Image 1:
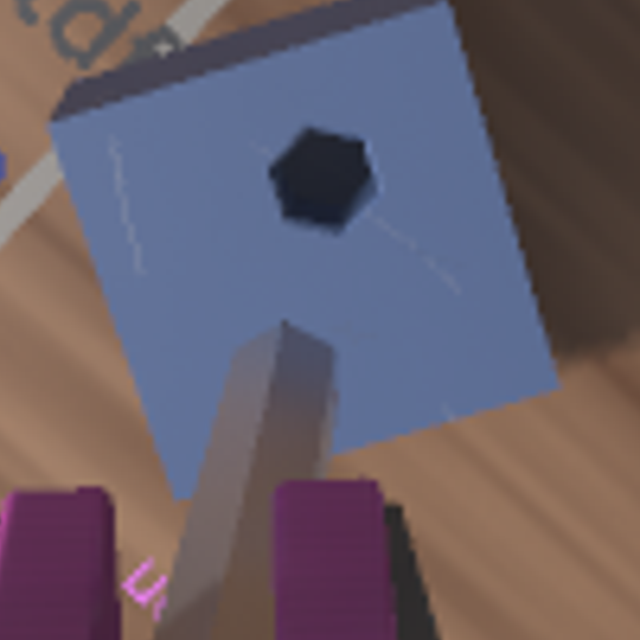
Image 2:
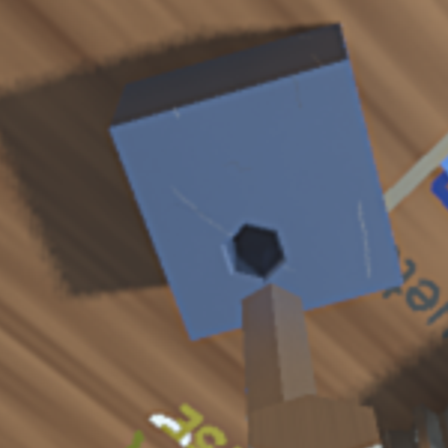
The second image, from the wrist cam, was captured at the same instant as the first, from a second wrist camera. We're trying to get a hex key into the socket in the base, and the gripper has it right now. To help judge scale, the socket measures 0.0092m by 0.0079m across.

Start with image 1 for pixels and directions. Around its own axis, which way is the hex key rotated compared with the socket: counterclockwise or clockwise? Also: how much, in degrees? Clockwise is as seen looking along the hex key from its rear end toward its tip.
Clockwise, 15°

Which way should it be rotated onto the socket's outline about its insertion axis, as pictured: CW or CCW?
CCW

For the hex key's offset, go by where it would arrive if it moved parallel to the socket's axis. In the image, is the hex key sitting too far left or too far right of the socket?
Left

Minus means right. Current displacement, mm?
3 mm

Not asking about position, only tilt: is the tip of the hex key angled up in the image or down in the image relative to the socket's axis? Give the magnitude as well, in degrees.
Up, 1°

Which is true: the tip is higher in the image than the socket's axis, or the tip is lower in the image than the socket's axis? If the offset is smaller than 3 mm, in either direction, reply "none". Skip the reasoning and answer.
Lower

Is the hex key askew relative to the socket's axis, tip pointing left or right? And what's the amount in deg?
Right, 3°
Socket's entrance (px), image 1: (326, 180)
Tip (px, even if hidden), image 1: (286, 375)
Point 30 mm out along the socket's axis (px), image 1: (324, 256)
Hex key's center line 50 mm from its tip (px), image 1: (234, 621)
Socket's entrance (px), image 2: (253, 252)
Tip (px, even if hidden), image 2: (271, 313)
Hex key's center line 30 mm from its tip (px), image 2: (284, 433)
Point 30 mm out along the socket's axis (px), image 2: (250, 341)
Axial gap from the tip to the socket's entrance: 37 mm
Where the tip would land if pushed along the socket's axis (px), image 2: (271, 206)
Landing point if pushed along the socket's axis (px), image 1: (293, 265)
